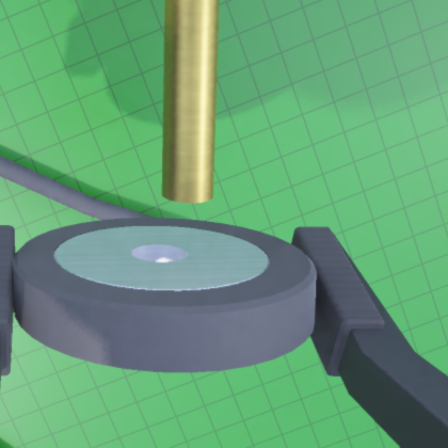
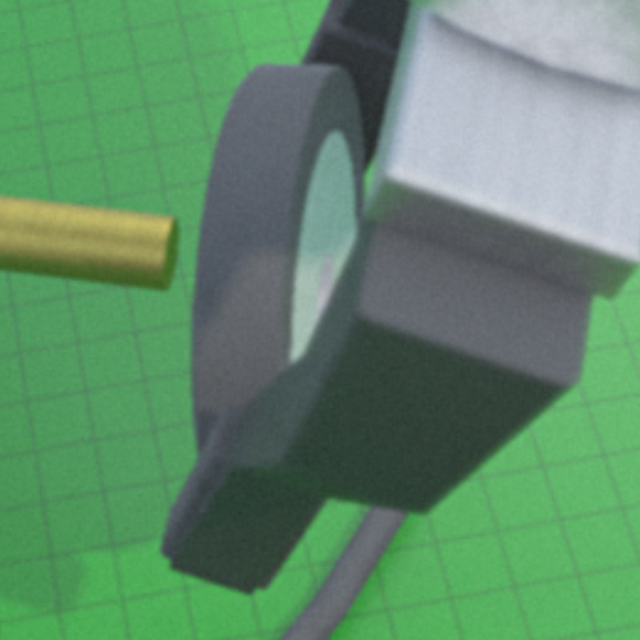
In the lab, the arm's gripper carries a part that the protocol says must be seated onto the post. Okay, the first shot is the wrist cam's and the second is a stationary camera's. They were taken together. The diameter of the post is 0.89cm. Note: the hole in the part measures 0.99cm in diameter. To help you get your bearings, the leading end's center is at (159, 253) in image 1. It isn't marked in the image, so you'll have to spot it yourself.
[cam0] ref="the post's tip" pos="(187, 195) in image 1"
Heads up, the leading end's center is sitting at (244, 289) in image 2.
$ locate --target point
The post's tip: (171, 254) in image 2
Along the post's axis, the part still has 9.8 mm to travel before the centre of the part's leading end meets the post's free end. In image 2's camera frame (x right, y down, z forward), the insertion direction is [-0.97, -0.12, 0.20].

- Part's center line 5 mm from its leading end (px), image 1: (159, 280)
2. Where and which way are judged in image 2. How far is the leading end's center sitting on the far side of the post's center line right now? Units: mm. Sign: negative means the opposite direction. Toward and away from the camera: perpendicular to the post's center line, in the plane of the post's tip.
-4.7
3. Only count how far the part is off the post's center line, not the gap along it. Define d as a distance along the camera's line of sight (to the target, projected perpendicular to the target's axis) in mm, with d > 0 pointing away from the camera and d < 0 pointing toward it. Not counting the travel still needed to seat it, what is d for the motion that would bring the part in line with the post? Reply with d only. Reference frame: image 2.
4.7
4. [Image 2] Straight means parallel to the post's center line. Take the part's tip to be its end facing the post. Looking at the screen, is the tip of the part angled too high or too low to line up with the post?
Too low
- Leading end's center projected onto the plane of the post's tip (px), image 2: (160, 279)
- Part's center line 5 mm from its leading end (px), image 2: (288, 293)
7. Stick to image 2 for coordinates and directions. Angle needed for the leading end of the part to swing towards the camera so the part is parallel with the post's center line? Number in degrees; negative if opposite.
4
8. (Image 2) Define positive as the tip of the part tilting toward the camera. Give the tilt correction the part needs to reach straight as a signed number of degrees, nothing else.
4
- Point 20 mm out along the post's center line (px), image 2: (340, 275)
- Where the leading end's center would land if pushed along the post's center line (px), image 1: (160, 199)
